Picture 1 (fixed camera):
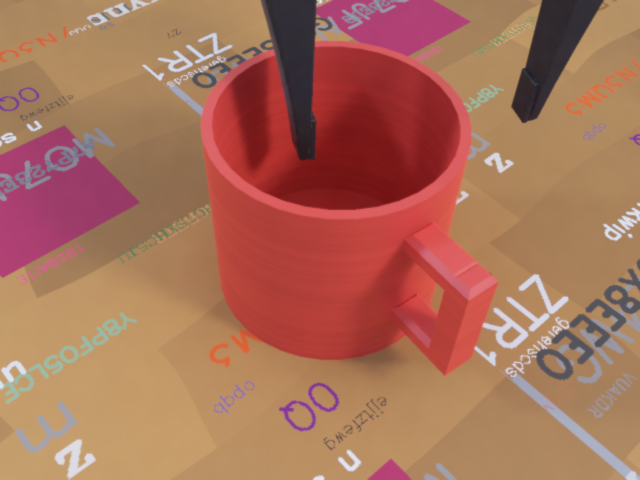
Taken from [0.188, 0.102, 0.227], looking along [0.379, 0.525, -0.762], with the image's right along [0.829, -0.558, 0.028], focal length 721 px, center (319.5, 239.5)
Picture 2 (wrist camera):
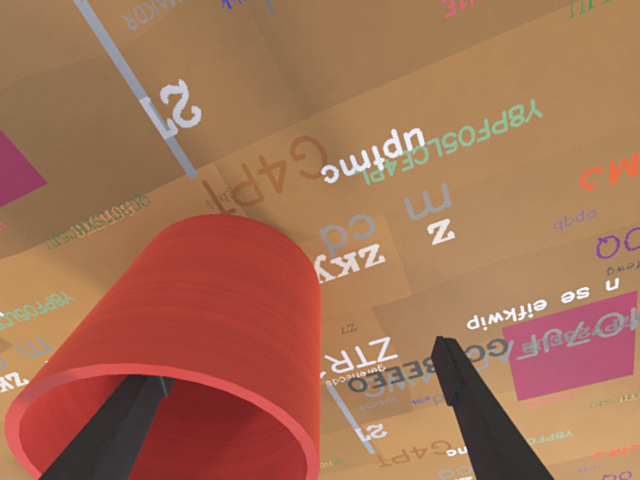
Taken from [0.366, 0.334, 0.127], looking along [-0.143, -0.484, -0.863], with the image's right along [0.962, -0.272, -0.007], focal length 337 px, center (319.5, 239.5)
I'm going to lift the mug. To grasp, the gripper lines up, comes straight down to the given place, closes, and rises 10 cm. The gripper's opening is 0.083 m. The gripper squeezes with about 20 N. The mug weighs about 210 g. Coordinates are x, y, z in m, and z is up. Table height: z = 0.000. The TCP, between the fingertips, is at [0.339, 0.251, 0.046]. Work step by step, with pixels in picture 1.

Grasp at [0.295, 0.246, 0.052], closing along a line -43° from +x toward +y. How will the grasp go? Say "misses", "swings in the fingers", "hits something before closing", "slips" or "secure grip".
Open fingertips: [212, 158] and [449, 188]
Their height above the table: 0.052 m
Way in: a finger hits the mug at [463, 142].
Answer: hits something before closing
